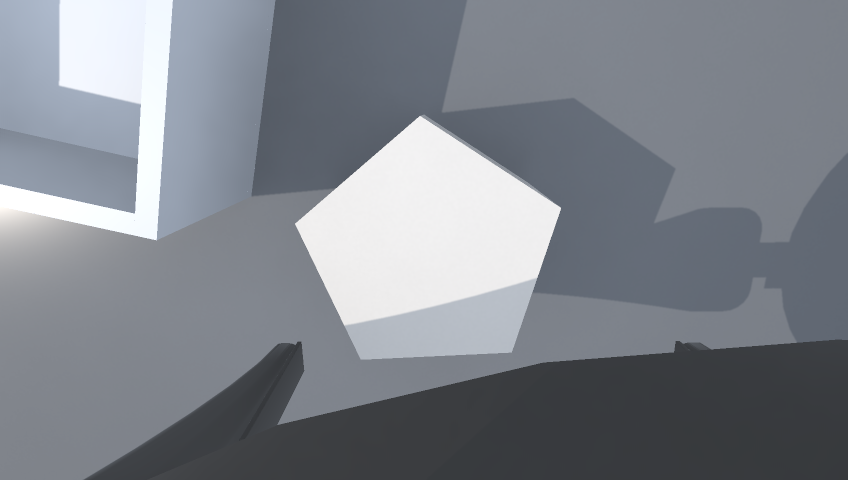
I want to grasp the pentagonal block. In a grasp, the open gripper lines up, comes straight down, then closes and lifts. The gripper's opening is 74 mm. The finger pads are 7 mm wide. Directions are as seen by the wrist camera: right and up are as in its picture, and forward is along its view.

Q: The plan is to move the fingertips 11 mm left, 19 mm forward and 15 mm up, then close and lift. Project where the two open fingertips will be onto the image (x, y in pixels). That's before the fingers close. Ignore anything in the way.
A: (280, 276) and (586, 274)

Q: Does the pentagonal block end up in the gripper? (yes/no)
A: yes
